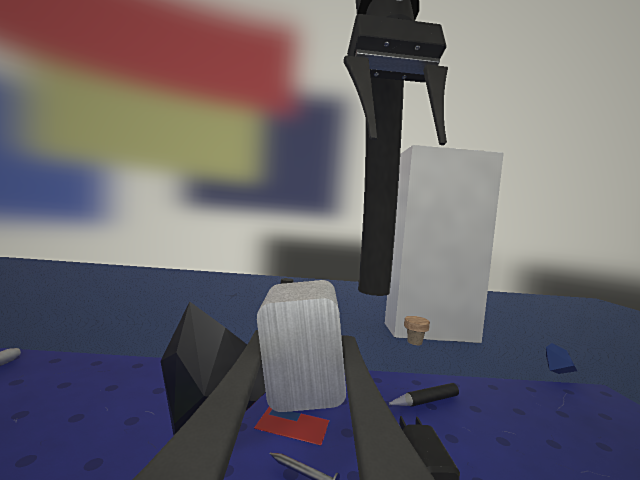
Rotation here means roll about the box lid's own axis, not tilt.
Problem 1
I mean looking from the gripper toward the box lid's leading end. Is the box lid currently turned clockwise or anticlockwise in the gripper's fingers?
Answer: anticlockwise
